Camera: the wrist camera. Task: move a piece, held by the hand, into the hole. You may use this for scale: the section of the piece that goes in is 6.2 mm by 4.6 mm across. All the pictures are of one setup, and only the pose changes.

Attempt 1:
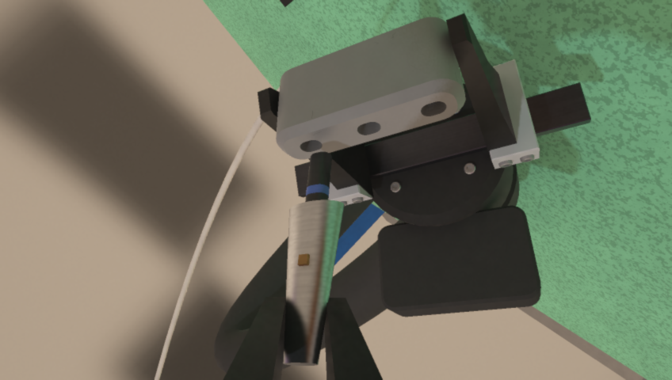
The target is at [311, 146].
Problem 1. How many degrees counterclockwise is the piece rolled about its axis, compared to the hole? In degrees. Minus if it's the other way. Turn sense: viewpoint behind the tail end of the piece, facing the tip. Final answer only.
0
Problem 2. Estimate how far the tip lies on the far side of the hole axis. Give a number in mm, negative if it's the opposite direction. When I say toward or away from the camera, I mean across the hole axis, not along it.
-1
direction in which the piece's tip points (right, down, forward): [0.07, -0.87, 0.48]
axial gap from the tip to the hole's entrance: 5 mm

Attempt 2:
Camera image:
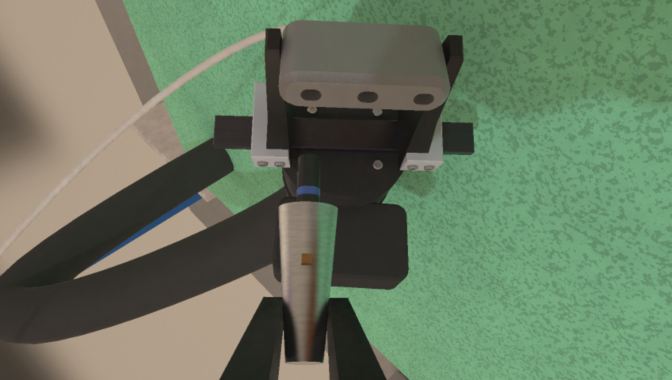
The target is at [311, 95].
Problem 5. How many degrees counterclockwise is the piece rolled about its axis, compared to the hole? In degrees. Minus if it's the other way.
0
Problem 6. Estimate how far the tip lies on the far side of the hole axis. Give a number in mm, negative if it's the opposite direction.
0
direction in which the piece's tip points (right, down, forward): [-0.01, -0.86, 0.51]
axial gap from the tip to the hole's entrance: 24 mm

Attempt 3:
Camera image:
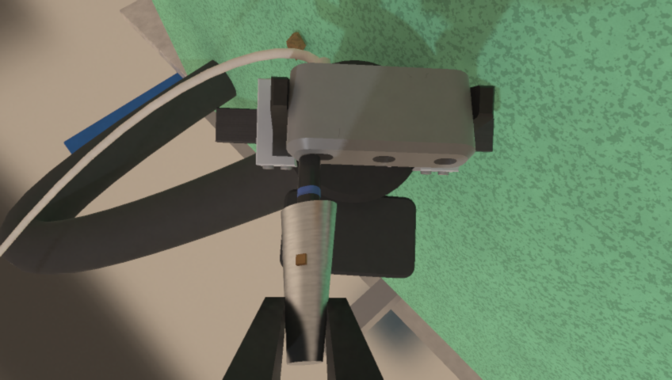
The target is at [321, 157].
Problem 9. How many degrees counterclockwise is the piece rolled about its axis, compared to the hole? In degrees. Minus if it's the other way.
+24
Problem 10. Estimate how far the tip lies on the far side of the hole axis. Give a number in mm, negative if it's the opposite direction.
0
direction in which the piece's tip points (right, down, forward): [-0.01, -0.86, 0.51]
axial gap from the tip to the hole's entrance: 1 mm

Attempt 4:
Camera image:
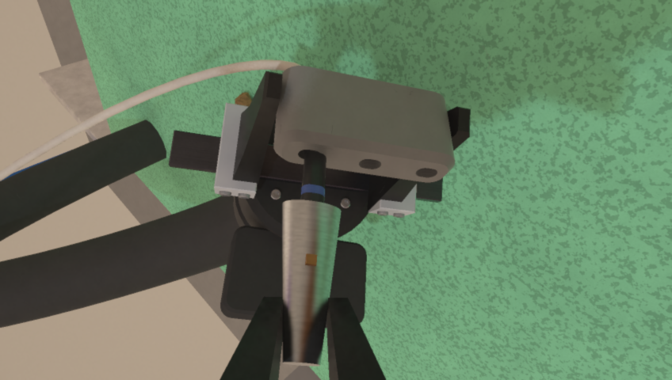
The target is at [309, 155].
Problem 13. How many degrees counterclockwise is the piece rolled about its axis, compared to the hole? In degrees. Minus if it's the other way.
0
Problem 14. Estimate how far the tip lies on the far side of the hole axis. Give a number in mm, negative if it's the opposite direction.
0
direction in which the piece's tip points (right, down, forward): [0.04, -0.87, 0.49]
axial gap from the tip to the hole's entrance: 0 mm

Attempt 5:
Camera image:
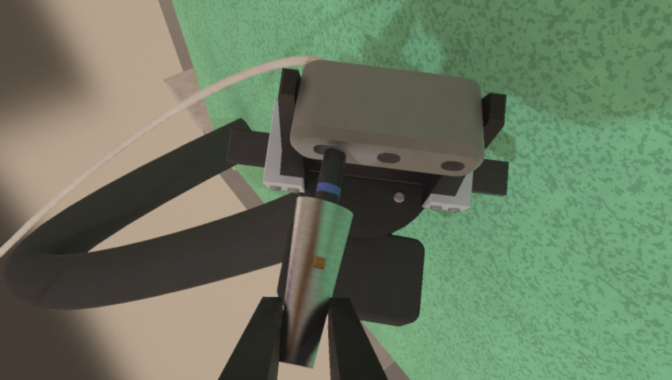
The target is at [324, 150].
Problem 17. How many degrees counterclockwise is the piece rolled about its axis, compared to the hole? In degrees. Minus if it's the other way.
-20
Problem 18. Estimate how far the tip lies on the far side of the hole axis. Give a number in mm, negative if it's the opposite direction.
-1
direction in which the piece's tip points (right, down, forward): [0.17, -0.89, 0.42]
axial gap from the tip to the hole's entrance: 1 mm

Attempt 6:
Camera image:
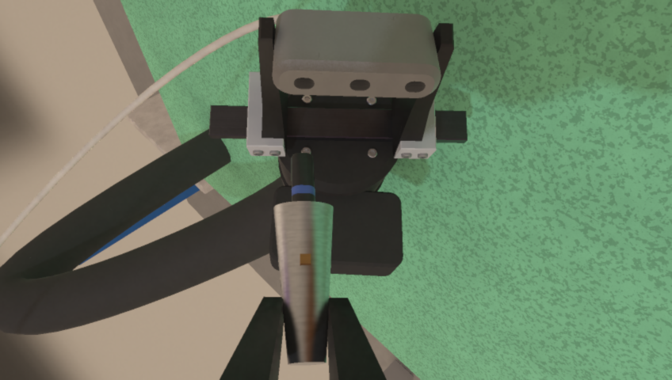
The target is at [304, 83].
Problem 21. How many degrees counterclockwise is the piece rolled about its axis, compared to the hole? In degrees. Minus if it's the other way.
-2
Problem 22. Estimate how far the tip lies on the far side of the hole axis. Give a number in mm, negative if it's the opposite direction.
-1
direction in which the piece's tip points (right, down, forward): [-0.05, -0.87, 0.50]
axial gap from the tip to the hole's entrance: 29 mm

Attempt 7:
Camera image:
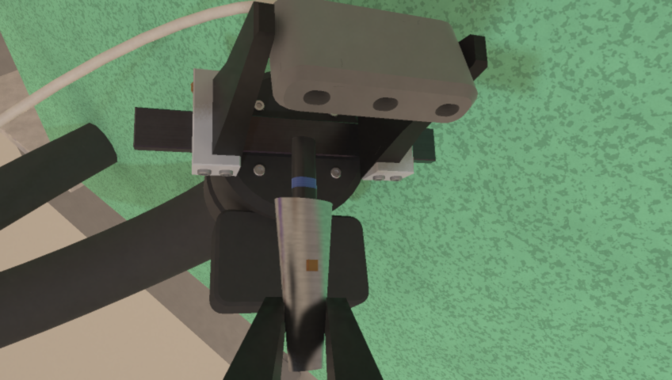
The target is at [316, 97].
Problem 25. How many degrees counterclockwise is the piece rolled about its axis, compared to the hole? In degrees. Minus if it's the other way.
-15
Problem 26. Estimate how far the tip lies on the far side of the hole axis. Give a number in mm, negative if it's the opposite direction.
+11
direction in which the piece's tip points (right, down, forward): [-0.03, -0.97, 0.23]
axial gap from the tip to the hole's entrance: 3 mm

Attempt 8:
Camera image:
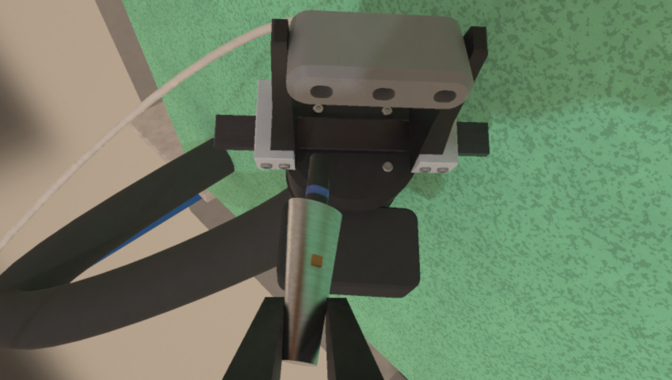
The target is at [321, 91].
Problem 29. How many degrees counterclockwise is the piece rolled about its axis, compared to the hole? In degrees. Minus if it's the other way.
-28
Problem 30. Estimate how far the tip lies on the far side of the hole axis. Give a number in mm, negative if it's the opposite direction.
+9
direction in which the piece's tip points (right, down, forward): [0.07, -0.86, 0.51]
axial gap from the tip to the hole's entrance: 17 mm
